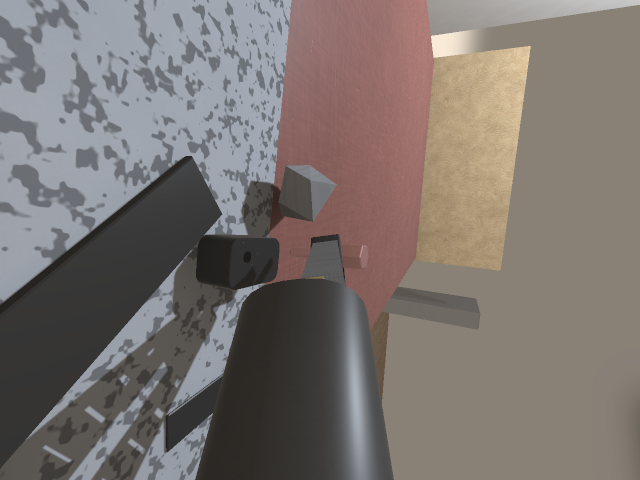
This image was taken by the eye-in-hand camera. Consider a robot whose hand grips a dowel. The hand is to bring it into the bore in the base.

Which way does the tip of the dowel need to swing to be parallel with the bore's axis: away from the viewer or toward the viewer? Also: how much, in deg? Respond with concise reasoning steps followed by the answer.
If it were straight, the dowel would be seen about 62° from end-on
It's seen about 58° from end-on
Its tail end leans 62 - 58 = 4° toward the viewer, so its tip points away from the viewer
Final answer: toward, 4°
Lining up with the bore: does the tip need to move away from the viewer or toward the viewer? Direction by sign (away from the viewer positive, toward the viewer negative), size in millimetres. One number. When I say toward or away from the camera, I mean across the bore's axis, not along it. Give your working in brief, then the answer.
Tip at (291, 251), bore at (247, 257)
Gap along the axis ≈ 9.1 mm
Pushed straight in, it lands at (277, 249)
Its miss has a component of 28.6 px away from the viewer
Scale that way ≈ 1.05 px/mm
Offset = 28.6 / 1.05 = 27.2 mm
Final answer: -27.2
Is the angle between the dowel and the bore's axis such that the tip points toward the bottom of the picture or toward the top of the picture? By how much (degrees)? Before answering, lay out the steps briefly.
Tip at (291, 251)
30 mm back along its center line: (341, 255)
If it were straight, that would be at (343, 258)
The difference has a component of 2.6 px toward the top of the picture
At about 1.96 px/mm, that's 2.6 / 1.96 = 1.3 mm
Its tail end leans asin(1.3 / 30) = 2° that way, so its tip points toward the bottom of the picture
Final answer: down, 2°
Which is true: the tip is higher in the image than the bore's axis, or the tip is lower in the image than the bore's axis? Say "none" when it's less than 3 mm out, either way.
higher
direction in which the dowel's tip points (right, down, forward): [-0.89, -0.05, 0.45]
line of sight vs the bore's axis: 55°
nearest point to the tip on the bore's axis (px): (263, 259)
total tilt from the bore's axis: 5°
